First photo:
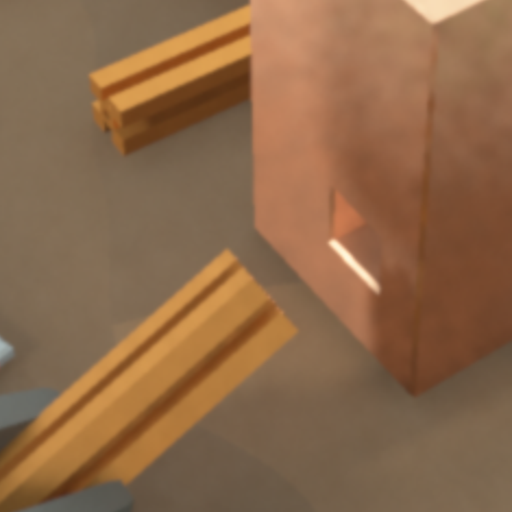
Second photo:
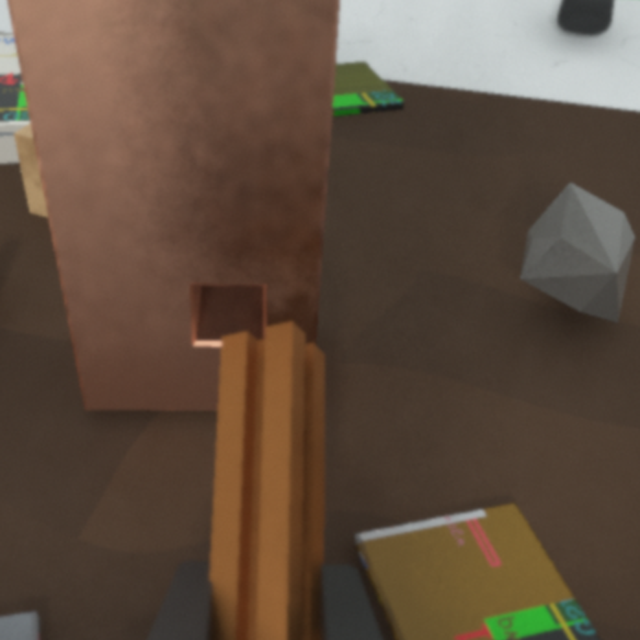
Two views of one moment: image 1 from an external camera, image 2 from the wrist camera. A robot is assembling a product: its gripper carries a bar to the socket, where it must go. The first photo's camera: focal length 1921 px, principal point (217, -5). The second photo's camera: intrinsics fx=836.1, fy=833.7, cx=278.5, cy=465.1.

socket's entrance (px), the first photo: (354, 239)
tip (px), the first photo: (262, 289)
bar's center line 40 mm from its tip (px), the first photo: (22, 502)
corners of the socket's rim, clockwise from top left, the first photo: (332, 189), (379, 237), (376, 289), (331, 241)
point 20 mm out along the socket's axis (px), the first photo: (232, 305)
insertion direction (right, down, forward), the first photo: [0.83, -0.38, 0.40]
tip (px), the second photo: (274, 346)
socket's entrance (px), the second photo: (228, 316)
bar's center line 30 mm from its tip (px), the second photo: (268, 573)
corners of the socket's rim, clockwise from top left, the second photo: (192, 286), (263, 287), (262, 343), (196, 343)
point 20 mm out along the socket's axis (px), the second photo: (224, 401)
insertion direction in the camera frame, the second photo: [-0.01, -0.72, 0.70]
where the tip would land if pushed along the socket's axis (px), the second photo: (273, 263)
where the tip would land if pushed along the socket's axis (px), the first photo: (386, 222)
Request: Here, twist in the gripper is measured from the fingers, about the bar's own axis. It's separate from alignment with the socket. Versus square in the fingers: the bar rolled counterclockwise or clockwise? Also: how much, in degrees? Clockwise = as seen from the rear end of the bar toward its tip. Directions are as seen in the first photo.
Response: counterclockwise, 27 degrees
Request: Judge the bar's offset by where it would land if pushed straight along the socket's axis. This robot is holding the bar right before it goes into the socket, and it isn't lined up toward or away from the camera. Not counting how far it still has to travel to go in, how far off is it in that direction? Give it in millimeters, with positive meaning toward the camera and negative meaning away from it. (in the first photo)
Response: +11.6 mm
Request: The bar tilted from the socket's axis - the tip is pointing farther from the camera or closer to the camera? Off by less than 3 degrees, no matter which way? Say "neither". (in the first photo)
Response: closer
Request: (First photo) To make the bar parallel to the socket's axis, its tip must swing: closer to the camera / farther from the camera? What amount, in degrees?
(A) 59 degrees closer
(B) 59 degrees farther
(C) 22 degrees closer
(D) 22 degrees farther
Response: D
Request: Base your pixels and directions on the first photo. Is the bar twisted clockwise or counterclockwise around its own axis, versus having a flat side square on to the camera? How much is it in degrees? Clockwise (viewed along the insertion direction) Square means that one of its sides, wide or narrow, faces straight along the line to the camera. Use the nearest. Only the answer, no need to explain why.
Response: clockwise, 30 degrees
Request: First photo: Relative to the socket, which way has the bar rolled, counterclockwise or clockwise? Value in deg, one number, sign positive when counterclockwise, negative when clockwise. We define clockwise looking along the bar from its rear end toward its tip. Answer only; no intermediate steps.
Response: 27
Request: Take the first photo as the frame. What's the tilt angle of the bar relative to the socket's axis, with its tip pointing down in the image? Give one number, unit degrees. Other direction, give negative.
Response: -13
